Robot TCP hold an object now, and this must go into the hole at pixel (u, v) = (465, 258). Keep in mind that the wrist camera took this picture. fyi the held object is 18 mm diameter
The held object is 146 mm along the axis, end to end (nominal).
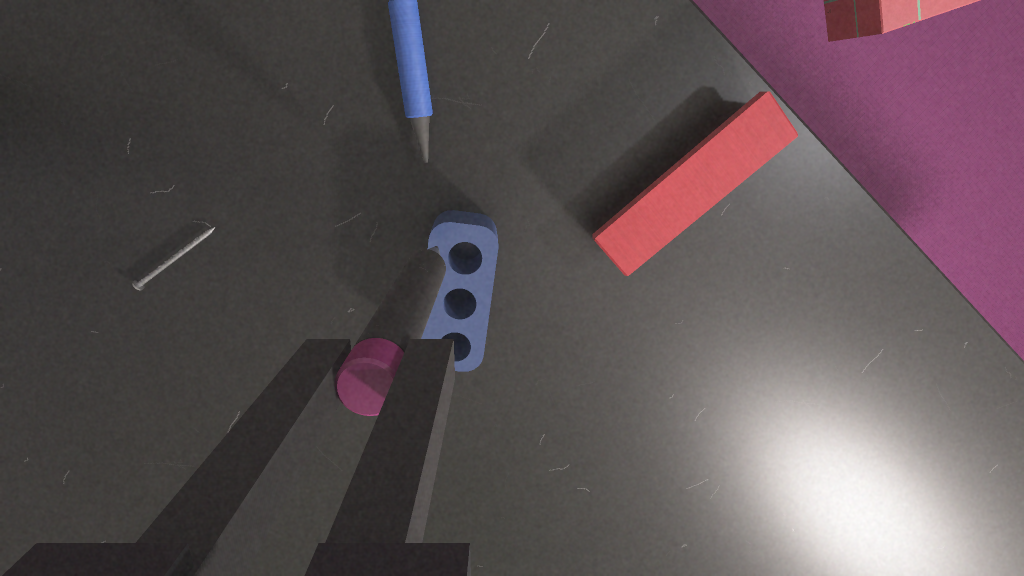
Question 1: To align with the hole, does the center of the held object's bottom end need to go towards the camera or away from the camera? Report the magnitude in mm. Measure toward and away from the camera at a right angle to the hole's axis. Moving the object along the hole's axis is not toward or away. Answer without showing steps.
Away, 5.8 mm
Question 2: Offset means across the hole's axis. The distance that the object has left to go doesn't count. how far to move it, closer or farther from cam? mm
farther, 5.8 mm
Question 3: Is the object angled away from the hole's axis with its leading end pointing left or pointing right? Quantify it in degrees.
Right, 3 degrees
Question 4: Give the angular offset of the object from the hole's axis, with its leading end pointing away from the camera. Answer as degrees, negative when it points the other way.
-1
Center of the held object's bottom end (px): [436, 247]
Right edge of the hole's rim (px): [481, 261]
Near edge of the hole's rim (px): [468, 242]
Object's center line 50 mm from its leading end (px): [421, 277]
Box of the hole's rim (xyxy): [448, 241, 482, 274]
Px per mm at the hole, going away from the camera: 1.8
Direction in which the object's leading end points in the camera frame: [0.00, -0.33, 0.94]
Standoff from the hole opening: 9.4 mm
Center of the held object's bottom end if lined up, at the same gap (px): [464, 263]
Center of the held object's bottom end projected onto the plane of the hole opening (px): [437, 242]
